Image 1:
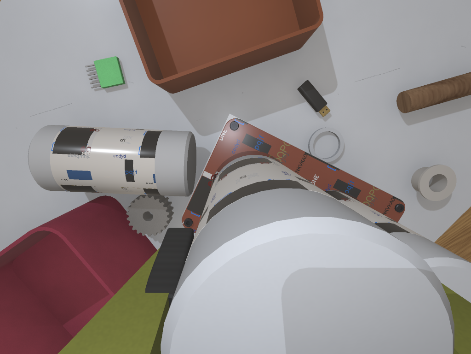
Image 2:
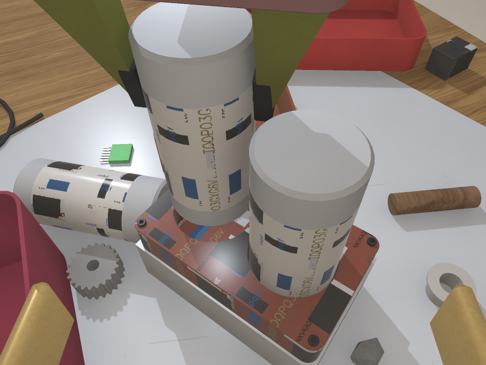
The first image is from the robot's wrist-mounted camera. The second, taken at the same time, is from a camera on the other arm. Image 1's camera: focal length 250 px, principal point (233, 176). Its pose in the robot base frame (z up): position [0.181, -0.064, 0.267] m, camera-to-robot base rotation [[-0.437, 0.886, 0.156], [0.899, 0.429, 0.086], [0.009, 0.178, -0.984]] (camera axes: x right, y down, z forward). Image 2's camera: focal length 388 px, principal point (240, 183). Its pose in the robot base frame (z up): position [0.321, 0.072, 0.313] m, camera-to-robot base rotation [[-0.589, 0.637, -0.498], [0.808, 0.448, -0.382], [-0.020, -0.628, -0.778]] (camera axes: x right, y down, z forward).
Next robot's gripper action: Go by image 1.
It's lined up and straight, so guide it straight in.
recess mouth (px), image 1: (251, 192)
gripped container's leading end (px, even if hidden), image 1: (253, 197)
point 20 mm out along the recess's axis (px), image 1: (254, 200)
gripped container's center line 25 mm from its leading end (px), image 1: (257, 209)
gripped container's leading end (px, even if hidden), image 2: (213, 192)
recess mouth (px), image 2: (214, 205)
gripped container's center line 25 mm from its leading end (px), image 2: (209, 166)
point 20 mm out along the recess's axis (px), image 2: (212, 187)
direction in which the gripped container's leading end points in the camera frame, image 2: [0.02, 0.63, 0.78]
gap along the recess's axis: 14.3 mm
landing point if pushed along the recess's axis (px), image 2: (214, 205)
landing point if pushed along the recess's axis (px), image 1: (251, 191)
